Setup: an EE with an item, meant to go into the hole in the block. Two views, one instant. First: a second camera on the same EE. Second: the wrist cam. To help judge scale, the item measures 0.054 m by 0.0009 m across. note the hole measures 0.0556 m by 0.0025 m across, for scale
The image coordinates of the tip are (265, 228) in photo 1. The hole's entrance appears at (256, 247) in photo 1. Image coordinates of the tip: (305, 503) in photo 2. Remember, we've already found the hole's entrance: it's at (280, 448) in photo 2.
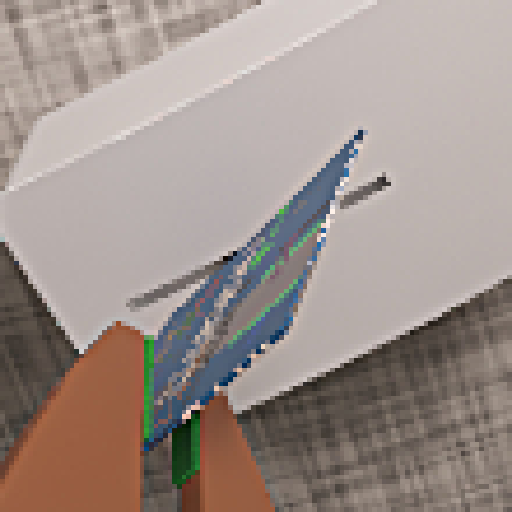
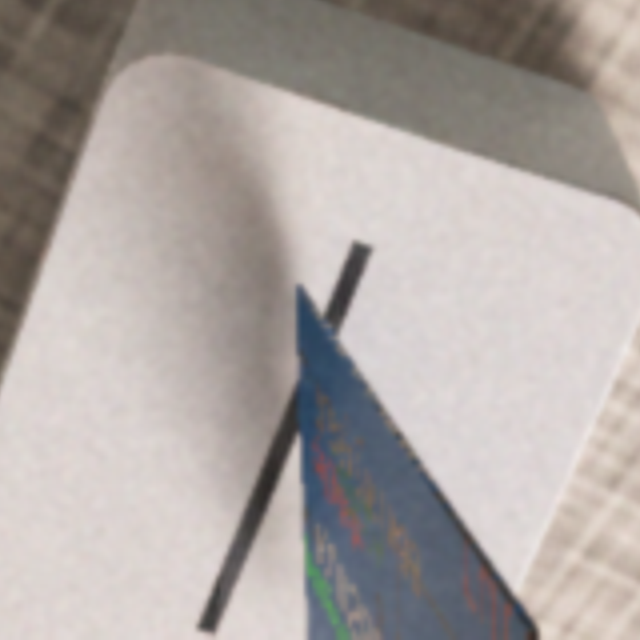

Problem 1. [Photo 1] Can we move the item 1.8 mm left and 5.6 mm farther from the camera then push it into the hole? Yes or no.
No. Swing the item's tail end 12 deg right and 5 deg farther from the camera, pivoting on its tip. Turn it 20 deg clockwise, as seen from its tail end. Then make that move, and guide it straight in.
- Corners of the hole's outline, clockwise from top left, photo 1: (125, 302), (385, 174), (391, 184), (131, 312)
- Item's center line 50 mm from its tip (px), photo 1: (202, 340)
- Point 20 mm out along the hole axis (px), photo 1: (260, 294)
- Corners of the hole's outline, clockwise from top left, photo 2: (353, 239), (374, 246), (215, 636), (194, 629)
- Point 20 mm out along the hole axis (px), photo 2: (276, 534)
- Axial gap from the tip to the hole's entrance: 3.6 mm
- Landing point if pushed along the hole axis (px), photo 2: (305, 488)
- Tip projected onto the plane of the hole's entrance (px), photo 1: (264, 220)

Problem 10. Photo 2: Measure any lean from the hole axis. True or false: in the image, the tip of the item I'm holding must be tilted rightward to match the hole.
True
